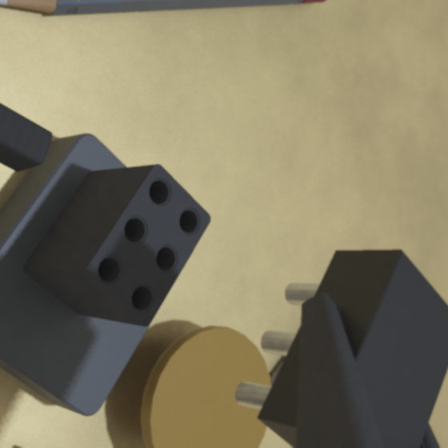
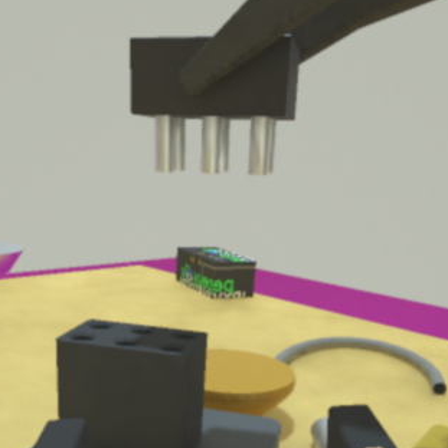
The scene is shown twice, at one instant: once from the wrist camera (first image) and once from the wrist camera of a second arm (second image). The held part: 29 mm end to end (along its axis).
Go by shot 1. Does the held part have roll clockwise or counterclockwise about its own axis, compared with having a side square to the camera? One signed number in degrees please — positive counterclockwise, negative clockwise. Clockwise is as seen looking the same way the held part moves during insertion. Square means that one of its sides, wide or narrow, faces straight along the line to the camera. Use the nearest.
-26
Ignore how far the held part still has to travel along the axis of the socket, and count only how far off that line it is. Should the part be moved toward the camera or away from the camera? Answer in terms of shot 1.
toward the camera
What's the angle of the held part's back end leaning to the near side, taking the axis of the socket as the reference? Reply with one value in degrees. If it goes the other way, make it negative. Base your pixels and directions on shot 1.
1
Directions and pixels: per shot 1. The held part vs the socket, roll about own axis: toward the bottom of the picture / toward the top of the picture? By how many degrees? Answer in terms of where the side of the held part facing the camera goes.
0°
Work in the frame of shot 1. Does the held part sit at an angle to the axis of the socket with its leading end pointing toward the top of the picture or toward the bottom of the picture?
down
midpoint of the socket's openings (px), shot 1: (152, 244)
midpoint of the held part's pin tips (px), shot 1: (285, 357)
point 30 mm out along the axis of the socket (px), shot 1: (232, 247)
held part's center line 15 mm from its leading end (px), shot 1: (340, 364)
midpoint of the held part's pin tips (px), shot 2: (215, 172)
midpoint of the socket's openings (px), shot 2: (134, 335)
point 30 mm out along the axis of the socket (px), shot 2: (136, 218)
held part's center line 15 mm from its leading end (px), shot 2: (217, 109)
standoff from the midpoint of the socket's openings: 41.5 mm
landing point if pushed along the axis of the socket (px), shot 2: (205, 326)
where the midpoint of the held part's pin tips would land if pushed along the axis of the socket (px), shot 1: (167, 334)
